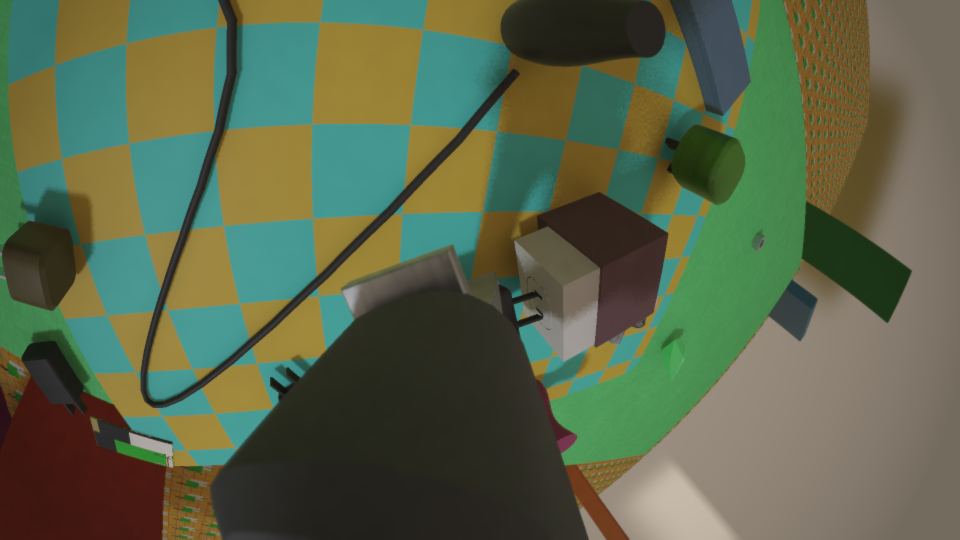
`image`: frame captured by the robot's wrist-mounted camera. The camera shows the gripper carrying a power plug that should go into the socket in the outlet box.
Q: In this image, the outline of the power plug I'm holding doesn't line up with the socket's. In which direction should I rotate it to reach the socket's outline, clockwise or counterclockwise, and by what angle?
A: Clockwise, 26°.

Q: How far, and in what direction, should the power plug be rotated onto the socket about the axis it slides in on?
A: 26 degrees clockwise

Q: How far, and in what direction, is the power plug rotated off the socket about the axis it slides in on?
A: 26 degrees counterclockwise

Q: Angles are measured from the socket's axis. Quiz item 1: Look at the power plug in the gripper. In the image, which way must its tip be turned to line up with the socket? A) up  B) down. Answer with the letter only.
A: A

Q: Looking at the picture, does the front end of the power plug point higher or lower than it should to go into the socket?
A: lower
